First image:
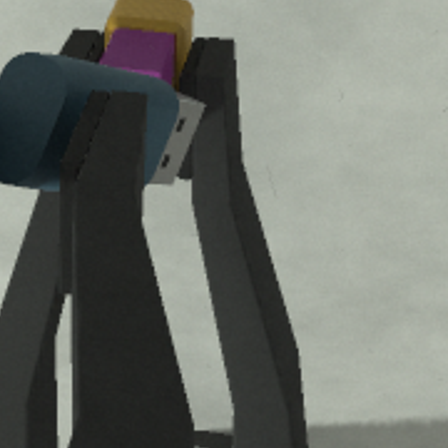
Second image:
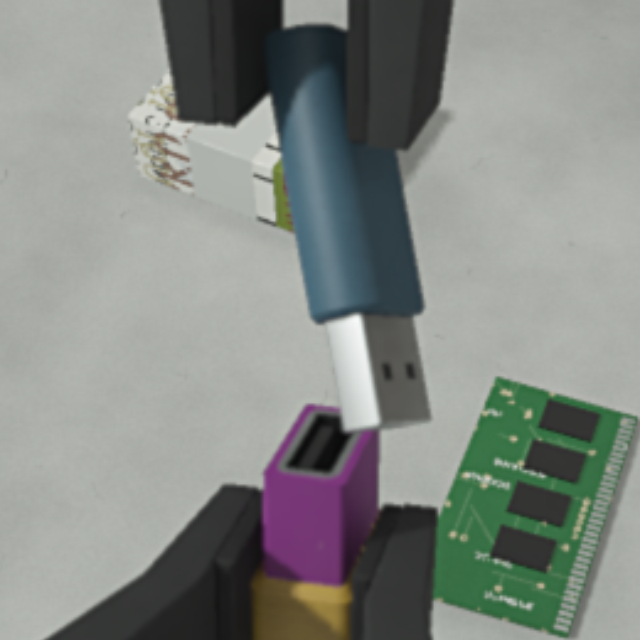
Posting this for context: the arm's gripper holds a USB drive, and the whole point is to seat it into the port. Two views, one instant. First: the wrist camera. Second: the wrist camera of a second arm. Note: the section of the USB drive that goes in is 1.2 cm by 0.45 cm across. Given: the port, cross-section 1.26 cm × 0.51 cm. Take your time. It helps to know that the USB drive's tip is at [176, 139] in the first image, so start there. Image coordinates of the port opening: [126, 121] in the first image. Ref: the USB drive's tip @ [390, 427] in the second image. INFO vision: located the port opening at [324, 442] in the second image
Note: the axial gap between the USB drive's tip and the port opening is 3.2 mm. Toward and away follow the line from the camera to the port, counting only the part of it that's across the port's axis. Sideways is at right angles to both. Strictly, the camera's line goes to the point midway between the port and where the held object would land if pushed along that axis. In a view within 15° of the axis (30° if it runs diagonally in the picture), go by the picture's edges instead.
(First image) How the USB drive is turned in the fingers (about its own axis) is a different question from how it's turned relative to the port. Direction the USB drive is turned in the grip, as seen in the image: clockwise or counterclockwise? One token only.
clockwise
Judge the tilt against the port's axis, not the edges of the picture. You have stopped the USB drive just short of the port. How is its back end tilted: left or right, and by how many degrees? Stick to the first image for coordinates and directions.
Left, 24.4°
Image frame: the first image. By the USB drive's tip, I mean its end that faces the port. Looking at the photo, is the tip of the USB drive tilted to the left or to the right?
To the right.
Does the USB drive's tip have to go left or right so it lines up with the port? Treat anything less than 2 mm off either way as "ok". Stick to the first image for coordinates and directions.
Left
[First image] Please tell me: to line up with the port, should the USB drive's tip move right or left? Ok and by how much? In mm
Left, 7.1 mm
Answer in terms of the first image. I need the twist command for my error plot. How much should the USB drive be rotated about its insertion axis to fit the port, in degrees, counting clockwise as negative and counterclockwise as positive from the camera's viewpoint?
12.5°
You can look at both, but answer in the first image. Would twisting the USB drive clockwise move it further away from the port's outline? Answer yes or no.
Yes
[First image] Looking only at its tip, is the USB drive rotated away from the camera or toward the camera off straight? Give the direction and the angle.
Away from the camera, 24.7°
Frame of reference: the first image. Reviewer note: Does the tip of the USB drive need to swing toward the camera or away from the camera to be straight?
The tip needs to swing 24.7° toward the camera.
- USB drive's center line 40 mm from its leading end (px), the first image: [29, 119]
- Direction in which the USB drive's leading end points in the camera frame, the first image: [0.24, 0.13, 0.96]
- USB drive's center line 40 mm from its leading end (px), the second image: [324, 64]
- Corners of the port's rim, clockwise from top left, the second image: [317, 412], [361, 418], [331, 474], [283, 468]
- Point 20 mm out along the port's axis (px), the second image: [323, 273]
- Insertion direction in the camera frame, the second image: [-0.11, 0.87, 0.48]
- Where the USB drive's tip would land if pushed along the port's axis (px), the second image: [389, 452]
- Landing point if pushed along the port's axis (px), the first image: [179, 128]
